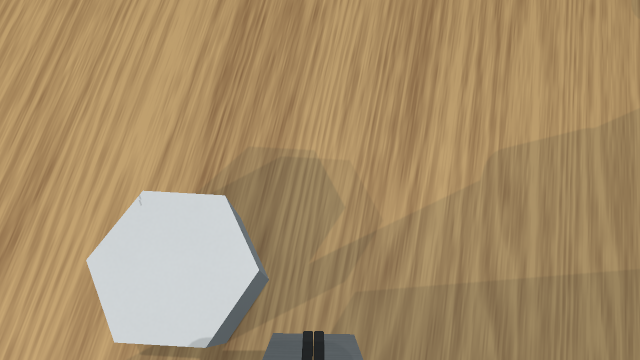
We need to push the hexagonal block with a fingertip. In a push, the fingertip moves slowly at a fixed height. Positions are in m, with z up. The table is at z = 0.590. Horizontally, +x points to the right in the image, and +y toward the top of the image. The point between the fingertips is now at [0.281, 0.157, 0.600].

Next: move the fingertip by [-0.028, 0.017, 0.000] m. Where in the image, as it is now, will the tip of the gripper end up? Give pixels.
[206, 283]

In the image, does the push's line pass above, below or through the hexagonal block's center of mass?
Through it

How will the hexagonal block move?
It slides along with almost no turn.

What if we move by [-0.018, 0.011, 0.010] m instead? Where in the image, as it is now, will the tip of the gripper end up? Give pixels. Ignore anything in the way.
[237, 307]
